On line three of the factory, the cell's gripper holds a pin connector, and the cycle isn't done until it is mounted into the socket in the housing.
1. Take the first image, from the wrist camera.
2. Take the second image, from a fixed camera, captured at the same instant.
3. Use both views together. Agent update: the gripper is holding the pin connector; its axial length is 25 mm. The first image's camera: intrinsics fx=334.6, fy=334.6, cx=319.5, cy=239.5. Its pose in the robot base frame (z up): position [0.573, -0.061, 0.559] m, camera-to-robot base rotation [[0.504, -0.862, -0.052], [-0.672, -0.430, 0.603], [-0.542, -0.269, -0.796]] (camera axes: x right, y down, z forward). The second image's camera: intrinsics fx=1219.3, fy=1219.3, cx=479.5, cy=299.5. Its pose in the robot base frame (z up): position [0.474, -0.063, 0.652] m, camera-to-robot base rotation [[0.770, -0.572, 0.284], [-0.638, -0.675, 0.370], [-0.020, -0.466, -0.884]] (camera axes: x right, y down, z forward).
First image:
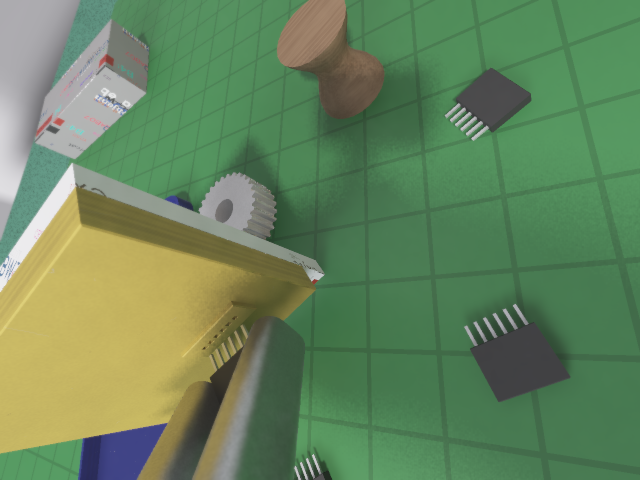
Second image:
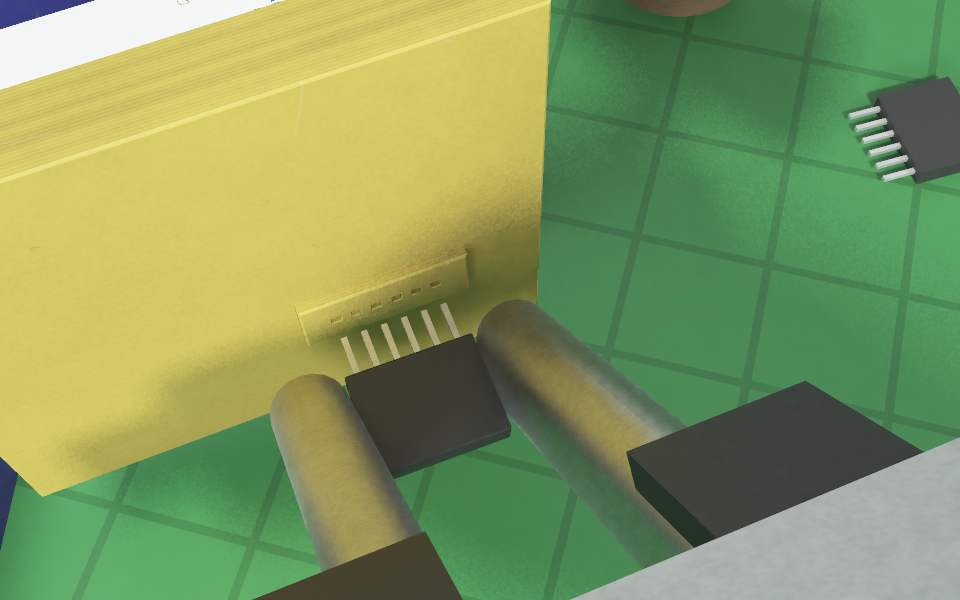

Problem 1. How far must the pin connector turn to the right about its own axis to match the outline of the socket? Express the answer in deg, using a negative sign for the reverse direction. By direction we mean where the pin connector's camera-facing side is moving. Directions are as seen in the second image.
-1

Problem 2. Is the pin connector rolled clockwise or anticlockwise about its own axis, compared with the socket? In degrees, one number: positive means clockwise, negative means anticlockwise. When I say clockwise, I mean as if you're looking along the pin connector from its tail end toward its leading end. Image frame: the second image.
+1

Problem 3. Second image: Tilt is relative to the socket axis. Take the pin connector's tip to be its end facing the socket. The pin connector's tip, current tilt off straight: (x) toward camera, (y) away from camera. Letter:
x

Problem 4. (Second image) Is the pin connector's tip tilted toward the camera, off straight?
Yes.

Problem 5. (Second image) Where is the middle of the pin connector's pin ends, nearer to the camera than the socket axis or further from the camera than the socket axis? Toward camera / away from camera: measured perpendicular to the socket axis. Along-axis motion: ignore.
Further

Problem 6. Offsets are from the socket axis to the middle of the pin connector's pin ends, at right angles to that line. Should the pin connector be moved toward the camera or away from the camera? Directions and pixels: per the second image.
toward the camera

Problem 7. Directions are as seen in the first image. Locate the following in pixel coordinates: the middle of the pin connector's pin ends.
(226, 340)

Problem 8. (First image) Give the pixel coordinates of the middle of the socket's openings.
(219, 333)

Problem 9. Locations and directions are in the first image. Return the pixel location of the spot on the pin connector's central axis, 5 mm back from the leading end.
(231, 352)

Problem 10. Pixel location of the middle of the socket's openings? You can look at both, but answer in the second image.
(386, 302)

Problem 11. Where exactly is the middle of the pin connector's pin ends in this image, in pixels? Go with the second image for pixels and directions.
(393, 321)

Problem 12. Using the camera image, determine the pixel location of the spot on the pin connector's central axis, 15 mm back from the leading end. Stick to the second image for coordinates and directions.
(425, 400)

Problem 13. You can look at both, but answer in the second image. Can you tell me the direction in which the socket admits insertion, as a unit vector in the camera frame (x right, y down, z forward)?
[-0.37, -0.82, 0.44]

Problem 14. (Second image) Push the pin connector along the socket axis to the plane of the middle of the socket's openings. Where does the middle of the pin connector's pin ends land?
(387, 307)

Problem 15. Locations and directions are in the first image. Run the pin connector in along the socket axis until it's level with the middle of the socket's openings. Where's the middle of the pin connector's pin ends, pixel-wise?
(223, 333)
